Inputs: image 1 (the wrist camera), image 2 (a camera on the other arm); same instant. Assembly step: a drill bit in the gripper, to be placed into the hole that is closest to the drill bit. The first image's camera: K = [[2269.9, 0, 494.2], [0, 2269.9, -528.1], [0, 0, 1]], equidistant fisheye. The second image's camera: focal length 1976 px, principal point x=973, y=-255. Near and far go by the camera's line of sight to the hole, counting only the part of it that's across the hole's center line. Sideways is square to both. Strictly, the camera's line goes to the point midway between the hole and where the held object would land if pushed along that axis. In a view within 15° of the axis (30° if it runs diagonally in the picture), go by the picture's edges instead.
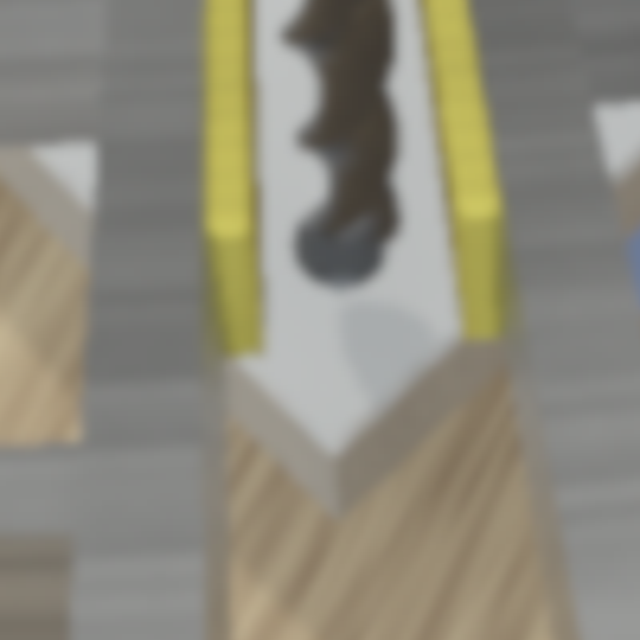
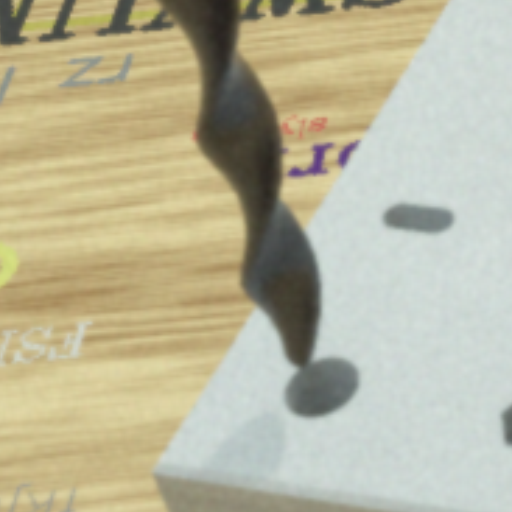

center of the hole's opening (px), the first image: x=340, y=244
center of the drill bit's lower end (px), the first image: x=353, y=224
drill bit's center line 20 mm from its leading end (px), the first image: x=344, y=115
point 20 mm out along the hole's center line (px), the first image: x=337, y=152
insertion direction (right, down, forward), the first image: [-0.05, 0.58, 0.81]
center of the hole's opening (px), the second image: x=322, y=387
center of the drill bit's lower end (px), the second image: x=298, y=341
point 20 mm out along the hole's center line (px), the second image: x=270, y=226
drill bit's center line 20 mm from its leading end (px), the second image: x=248, y=166
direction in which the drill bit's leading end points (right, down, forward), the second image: [0.02, 0.85, 0.52]
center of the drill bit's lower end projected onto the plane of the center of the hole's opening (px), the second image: x=317, y=398
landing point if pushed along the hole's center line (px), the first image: x=354, y=254
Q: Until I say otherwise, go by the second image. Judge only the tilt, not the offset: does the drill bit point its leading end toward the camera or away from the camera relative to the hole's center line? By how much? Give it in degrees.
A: 1 degree toward
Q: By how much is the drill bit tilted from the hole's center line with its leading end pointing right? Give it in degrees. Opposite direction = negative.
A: -1
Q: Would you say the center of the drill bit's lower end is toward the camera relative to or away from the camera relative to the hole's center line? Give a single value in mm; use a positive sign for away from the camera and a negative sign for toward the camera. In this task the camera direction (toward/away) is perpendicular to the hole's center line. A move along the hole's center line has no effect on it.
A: -1
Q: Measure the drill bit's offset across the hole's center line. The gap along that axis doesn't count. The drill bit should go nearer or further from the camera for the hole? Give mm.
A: Further, 1 mm.
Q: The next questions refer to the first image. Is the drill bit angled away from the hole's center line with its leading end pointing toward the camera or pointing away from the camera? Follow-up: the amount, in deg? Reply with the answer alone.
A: 1 degree toward
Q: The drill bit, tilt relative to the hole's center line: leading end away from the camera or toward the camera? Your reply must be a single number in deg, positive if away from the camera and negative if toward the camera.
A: -1
